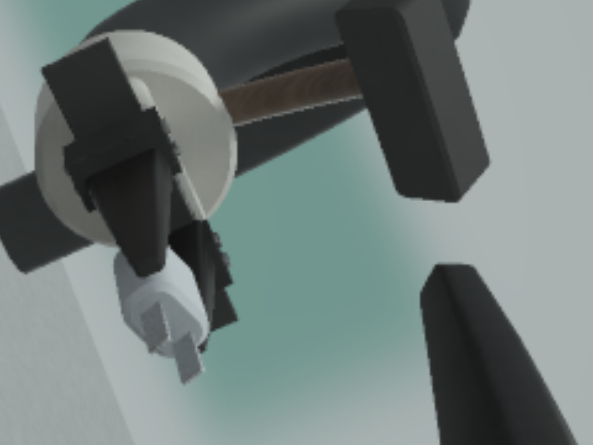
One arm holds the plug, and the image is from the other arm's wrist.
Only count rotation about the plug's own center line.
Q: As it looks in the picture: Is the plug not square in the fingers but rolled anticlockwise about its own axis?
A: yes
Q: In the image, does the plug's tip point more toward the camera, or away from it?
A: toward
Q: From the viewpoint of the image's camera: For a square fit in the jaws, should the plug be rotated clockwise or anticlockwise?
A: clockwise
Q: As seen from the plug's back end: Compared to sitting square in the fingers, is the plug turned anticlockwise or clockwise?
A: clockwise
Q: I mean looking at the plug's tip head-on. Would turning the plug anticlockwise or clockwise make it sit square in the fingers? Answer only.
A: clockwise
